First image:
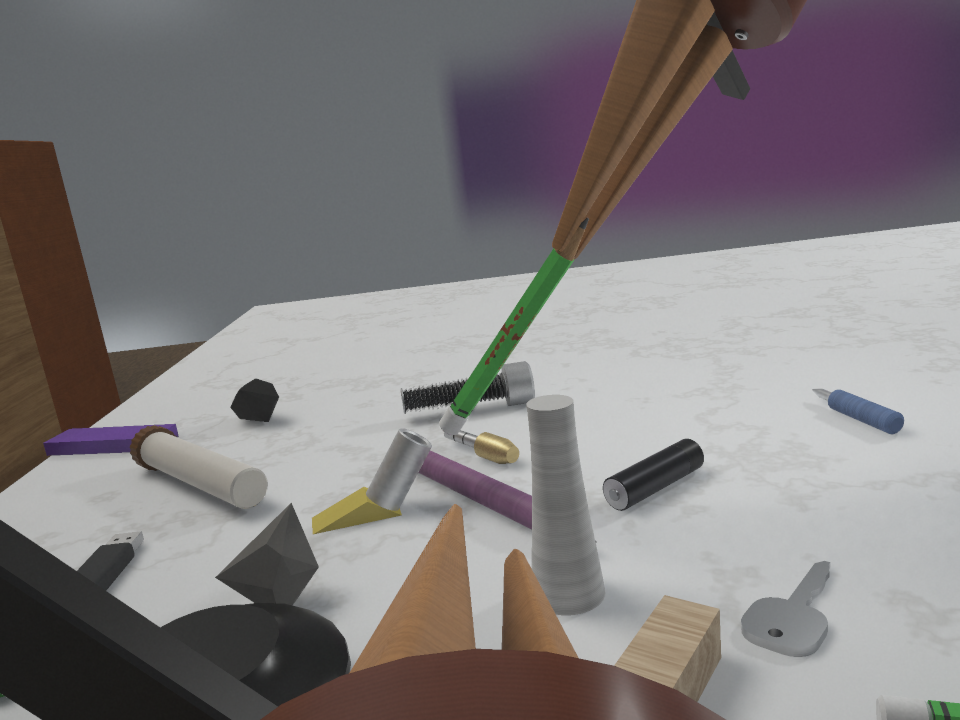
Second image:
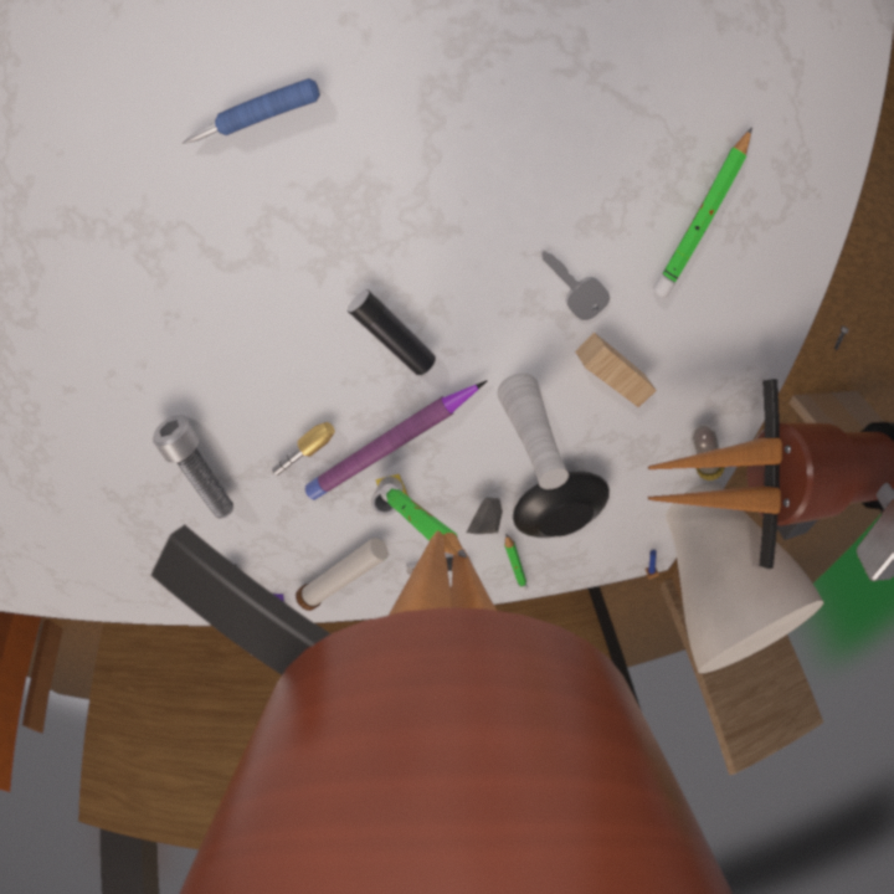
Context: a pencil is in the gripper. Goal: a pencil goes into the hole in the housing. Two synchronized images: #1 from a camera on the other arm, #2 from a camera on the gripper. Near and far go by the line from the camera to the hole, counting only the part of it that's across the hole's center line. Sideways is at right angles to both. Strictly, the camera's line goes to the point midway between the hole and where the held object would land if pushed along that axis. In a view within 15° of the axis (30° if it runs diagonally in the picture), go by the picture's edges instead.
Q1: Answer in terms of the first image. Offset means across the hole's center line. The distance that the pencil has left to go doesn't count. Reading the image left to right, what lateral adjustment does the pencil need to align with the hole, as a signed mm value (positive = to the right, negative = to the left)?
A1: -10.5 mm
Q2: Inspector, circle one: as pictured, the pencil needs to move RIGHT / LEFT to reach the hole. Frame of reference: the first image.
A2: Left
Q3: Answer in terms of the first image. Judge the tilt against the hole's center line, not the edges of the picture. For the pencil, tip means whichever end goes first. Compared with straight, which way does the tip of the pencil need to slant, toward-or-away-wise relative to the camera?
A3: Toward the camera
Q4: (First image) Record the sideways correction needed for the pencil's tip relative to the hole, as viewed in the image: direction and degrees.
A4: Right, 5°
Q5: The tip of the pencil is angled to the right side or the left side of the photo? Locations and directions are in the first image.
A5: It is angled to the left side.
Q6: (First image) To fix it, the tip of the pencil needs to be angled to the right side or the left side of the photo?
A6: It needs to be angled to the right side.
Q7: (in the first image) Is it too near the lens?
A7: Yes
